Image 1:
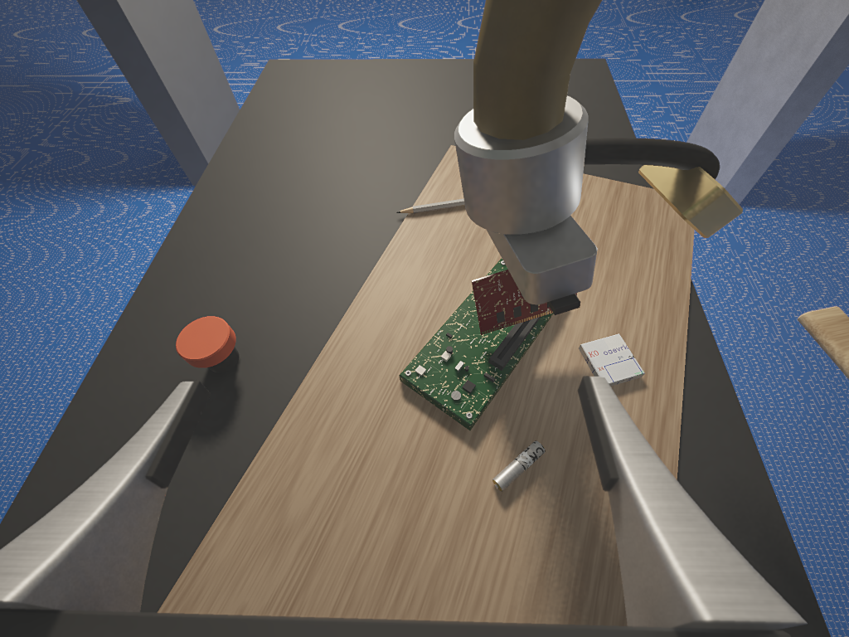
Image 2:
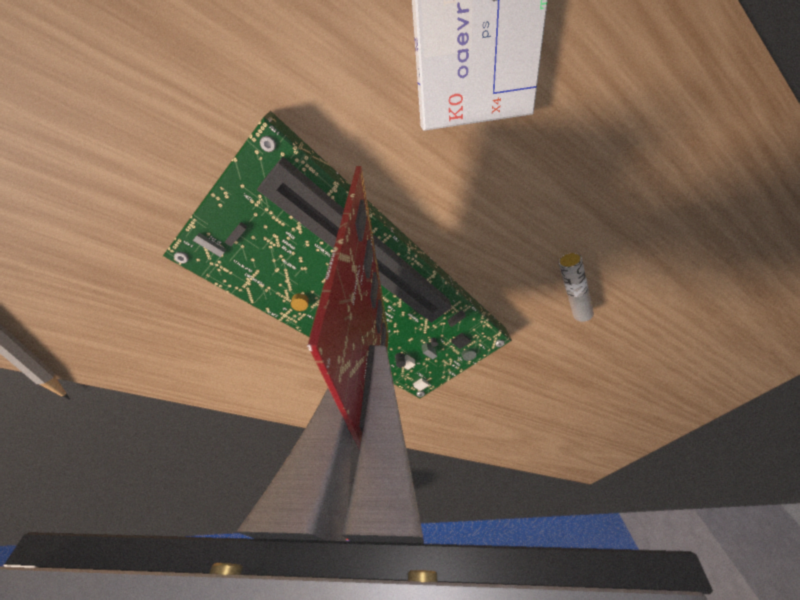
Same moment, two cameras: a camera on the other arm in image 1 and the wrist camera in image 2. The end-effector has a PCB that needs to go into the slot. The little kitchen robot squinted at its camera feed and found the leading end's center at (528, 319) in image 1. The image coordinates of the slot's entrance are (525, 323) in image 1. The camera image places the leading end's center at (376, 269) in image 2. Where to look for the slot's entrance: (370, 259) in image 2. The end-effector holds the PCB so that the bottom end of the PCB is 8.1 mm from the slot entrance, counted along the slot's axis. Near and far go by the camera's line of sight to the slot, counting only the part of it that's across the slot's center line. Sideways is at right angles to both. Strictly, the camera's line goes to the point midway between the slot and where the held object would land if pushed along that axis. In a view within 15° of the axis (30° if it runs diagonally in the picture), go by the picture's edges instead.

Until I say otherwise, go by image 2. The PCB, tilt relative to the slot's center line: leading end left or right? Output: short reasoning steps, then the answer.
Leading end at (376, 269)
50 mm back along its center line: (361, 390)
If it were straight, that would be at (385, 373)
The difference has a component of 26.0 px left
At about 3.69 px/mm, that's 26.0 / 3.69 = 7.0 mm
Its back end leans asin(7.0 / 50) = 8° that way, so its leading end points right
Final answer: Right
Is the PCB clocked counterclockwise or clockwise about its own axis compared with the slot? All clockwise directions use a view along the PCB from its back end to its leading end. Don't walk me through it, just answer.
Clockwise
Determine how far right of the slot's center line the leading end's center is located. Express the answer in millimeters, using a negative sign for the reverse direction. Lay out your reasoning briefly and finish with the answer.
Leading end at (376, 269), slot at (370, 259)
Gap along the axis ≈ 8.1 mm
Pushed straight in, it lands at (375, 258)
Its miss has a component of 4.9 px right
Scale that way ≈ 2.49 px/mm
Offset = 4.9 / 2.49 = 2.0 mm
Final answer: 2.0
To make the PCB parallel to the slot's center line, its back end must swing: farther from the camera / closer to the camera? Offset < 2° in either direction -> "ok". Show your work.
Leading end at (376, 269)
50 mm back along its center line: (361, 390)
If it were straight, that would be at (385, 373)
The difference has a component of 17.3 px farther from the camera
At about 2.27 px/mm, that's 17.3 / 2.27 = 7.6 mm
Its back end leans asin(7.6 / 50) = 9° that way, so its leading end points closer to the camera
Final answer: Closer
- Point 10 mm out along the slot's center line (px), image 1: (527, 316)
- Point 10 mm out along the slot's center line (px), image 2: (371, 273)
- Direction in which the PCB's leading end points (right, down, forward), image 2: [0.03, -0.74, 0.67]
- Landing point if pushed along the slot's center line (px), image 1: (526, 325)
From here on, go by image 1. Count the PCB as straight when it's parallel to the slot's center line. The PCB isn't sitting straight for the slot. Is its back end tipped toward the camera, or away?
Away
